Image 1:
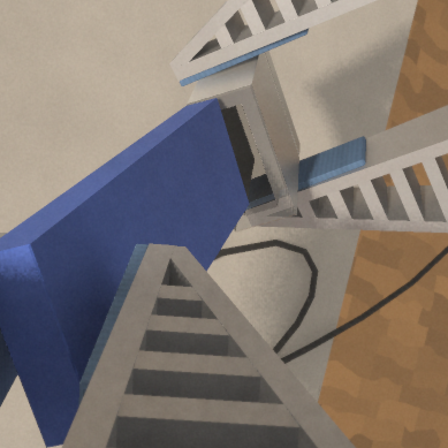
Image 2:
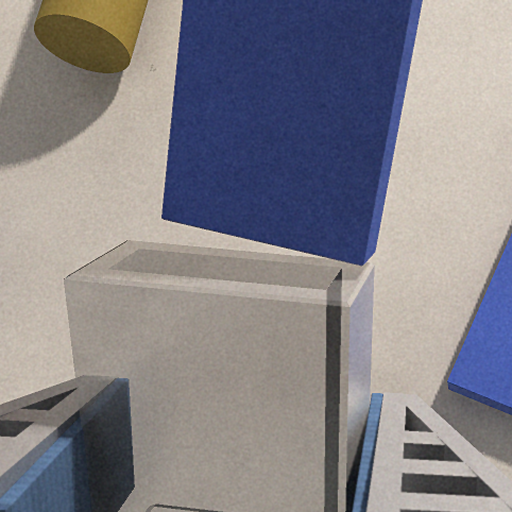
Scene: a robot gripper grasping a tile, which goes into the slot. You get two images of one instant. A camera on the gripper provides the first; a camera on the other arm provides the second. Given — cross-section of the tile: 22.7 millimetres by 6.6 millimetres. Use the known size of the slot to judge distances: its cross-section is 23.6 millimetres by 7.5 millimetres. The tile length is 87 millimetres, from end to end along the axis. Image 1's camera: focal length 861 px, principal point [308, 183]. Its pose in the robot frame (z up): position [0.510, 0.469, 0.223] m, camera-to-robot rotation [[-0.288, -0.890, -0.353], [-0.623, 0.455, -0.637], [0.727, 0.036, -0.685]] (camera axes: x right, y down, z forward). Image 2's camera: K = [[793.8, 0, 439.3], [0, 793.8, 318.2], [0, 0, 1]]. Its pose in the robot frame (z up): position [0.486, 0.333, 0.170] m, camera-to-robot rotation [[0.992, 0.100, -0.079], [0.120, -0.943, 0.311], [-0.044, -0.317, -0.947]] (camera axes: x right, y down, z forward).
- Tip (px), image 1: [218, 155]
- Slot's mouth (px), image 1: [243, 161]
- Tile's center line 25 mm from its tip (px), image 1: [187, 188]
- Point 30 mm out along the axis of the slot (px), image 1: [229, 221]
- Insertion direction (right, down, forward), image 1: [0.01, -0.37, 0.93]
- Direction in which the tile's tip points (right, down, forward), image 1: [0.12, -0.27, 0.96]
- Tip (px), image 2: [271, 237]
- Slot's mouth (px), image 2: [228, 268]
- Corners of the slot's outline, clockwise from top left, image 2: [107, 269], [139, 248], [342, 267], [326, 290]
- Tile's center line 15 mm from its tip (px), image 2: [290, 101]
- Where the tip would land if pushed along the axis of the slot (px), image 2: [271, 260]
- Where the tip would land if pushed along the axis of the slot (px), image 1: [219, 150]

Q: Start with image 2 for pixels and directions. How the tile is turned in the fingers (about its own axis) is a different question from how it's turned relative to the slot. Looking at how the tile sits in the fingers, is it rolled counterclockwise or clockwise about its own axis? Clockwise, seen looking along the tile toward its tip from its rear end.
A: Counterclockwise

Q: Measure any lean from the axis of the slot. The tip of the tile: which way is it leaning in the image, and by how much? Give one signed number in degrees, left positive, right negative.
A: 9°

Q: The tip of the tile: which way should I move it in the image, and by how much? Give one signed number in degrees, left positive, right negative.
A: -9°

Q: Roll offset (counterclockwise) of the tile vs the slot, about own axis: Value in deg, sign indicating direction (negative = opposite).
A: -1

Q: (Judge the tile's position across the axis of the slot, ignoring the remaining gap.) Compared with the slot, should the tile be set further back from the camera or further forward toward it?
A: Further forward

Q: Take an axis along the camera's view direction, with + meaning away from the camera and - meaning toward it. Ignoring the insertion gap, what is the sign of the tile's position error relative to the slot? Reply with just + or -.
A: +

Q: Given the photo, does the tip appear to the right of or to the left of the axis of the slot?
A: Right

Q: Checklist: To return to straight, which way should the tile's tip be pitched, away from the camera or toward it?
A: The tip should be pitched 2° away from the camera.

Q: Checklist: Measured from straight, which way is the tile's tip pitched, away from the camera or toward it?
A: The tip is pitched 2° toward the camera.

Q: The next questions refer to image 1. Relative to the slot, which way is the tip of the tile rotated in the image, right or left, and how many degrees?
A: Right, 8 degrees

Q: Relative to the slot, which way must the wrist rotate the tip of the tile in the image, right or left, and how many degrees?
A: Left, 8 degrees
